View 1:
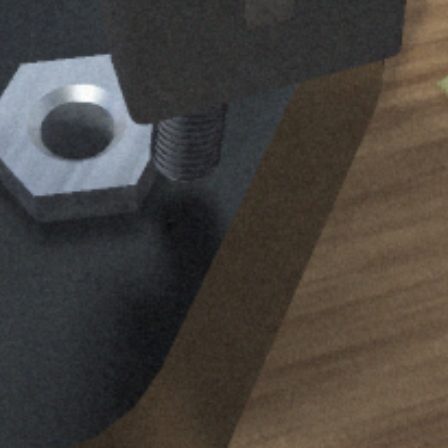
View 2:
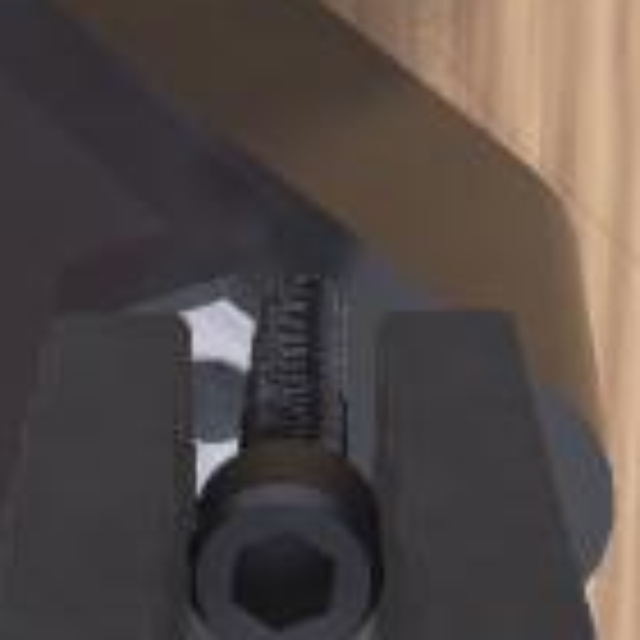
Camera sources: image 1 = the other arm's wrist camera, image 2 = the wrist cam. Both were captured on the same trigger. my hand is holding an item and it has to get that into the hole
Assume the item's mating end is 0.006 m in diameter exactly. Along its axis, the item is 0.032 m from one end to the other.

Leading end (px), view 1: x=184, y=155
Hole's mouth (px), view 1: x=76, y=122
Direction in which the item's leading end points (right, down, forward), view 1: [-0.08, 0.56, 0.82]
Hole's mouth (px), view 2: x=209, y=409
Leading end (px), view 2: x=302, y=313
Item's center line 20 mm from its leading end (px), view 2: x=291, y=458
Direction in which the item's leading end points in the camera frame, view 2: [0.02, -0.26, 0.97]
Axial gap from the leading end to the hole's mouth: 0.4 mm
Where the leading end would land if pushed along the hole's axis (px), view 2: x=302, y=310
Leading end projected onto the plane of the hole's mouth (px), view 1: x=184, y=158
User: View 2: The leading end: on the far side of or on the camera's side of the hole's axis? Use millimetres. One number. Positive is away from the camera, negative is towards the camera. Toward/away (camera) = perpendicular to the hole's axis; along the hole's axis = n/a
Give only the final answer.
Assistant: -8.9
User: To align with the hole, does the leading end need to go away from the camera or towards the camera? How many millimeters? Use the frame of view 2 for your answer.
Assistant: Away, 8.9 mm
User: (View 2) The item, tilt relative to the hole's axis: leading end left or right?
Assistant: Left
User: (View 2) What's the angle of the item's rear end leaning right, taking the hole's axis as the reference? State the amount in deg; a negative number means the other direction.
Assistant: 3
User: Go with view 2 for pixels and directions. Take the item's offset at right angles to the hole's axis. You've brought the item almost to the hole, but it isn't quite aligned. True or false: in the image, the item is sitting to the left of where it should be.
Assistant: False
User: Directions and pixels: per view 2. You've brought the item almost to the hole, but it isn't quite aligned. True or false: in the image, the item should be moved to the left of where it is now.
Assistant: True
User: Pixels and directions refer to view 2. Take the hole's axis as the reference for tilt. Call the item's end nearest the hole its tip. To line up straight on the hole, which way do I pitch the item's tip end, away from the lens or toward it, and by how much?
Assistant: Toward the lens, 5°
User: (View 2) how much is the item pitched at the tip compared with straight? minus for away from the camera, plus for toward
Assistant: -5°
